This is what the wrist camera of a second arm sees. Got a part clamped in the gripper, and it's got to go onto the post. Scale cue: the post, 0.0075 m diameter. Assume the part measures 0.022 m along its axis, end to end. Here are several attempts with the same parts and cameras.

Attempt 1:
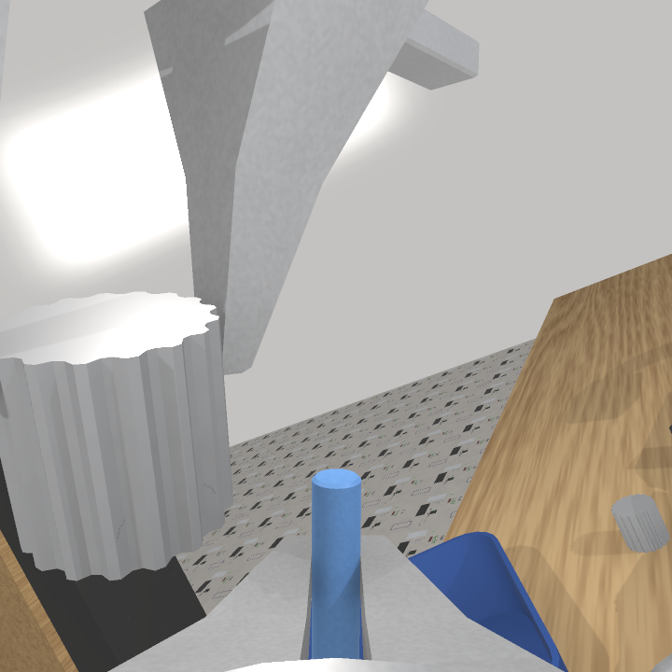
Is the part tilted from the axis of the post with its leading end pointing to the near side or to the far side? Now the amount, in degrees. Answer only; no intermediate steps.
13 degrees to the far side

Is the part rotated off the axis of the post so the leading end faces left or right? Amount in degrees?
3 degrees right
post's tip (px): [336, 476]
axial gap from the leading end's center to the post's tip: 4.7 mm

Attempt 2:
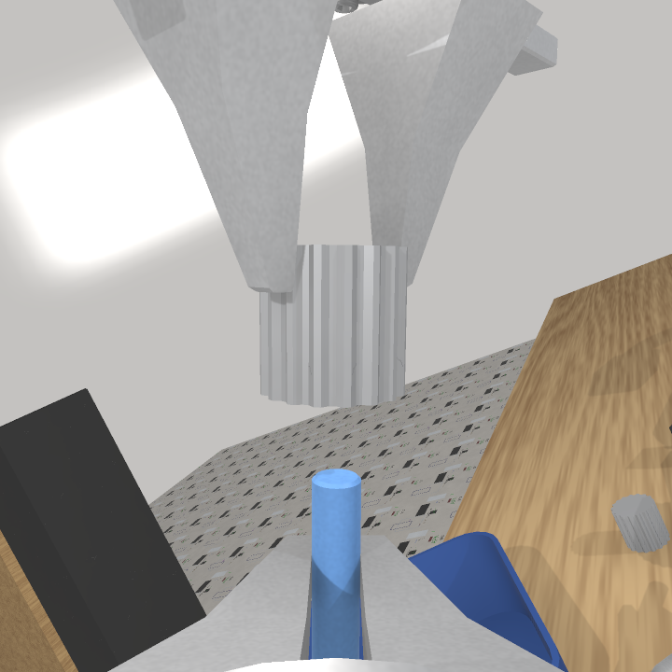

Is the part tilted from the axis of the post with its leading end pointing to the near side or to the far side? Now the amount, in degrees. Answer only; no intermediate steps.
0 degrees

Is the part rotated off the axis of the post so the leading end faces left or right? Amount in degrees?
0 degrees
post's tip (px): [336, 476]
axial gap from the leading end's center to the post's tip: 12.5 mm

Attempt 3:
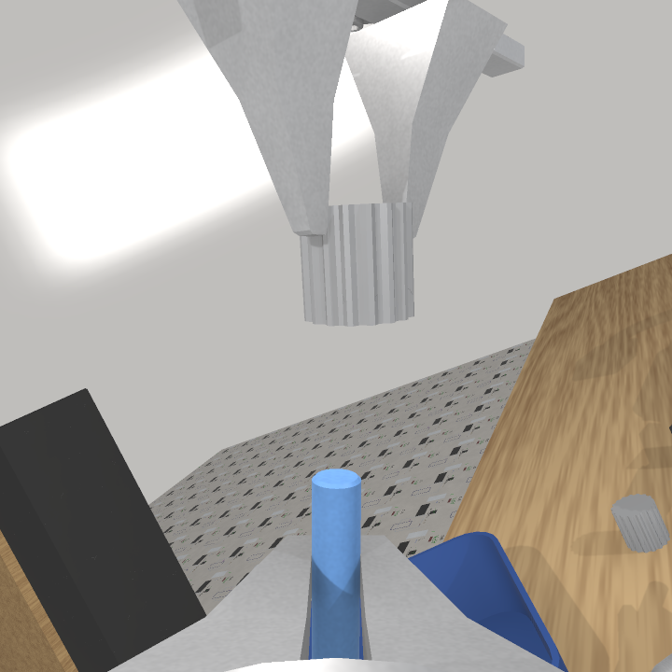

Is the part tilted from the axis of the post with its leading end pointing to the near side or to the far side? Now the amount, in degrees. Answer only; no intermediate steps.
5 degrees to the far side

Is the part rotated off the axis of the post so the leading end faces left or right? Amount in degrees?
3 degrees right
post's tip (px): [336, 476]
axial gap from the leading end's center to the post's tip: 21.6 mm

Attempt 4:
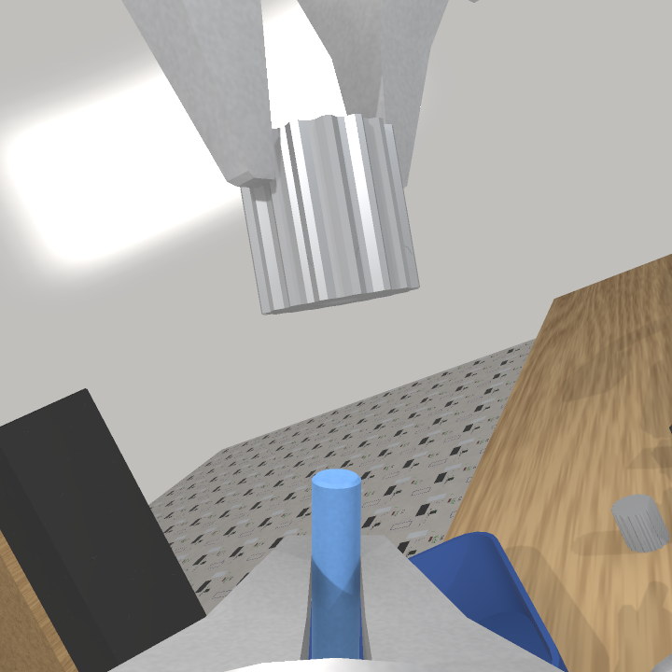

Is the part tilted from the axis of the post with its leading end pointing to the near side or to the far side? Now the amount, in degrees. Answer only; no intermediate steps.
6 degrees to the near side

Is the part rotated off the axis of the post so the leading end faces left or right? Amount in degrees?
10 degrees right
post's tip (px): [336, 476]
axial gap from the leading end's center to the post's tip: 26.8 mm

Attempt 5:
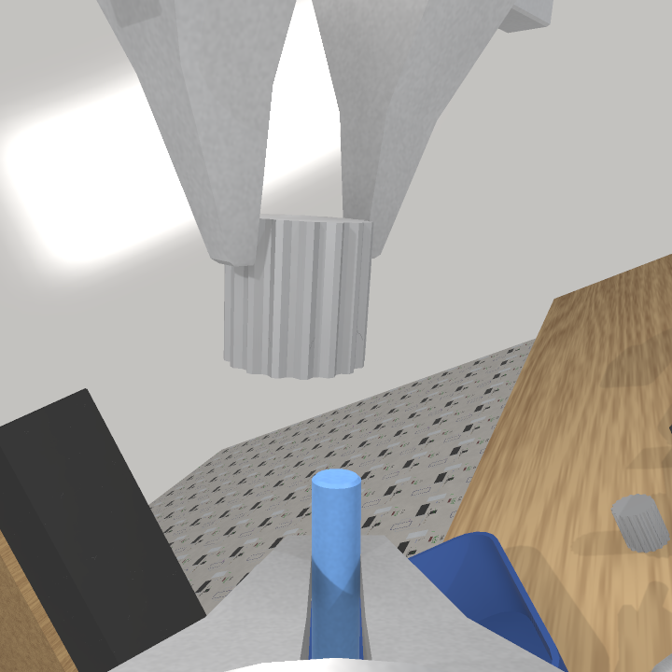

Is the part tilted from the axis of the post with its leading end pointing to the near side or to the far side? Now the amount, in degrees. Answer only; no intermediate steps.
7 degrees to the far side

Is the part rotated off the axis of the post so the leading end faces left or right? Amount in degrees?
3 degrees left
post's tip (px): [336, 476]
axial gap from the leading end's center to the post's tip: 17.1 mm
